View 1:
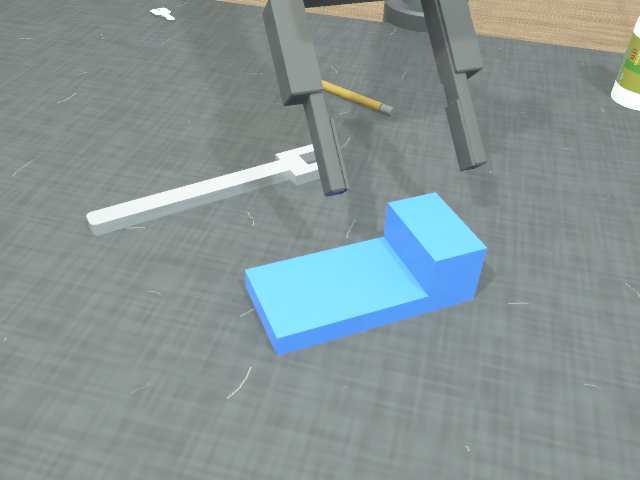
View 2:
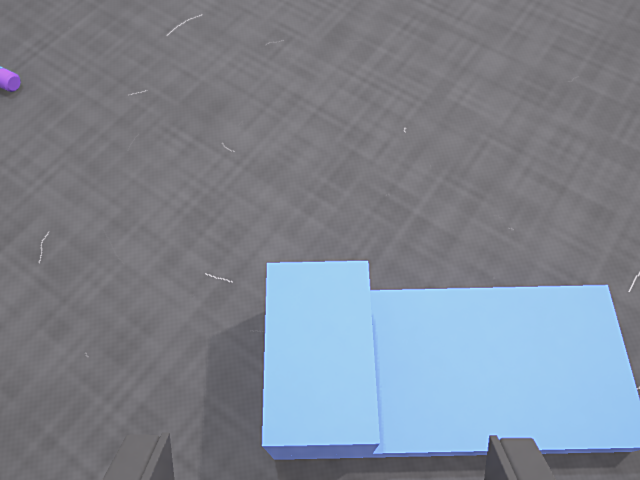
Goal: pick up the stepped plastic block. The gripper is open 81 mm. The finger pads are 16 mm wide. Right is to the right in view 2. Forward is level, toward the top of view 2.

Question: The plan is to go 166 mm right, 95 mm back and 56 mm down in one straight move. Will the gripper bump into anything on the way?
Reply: Yes.
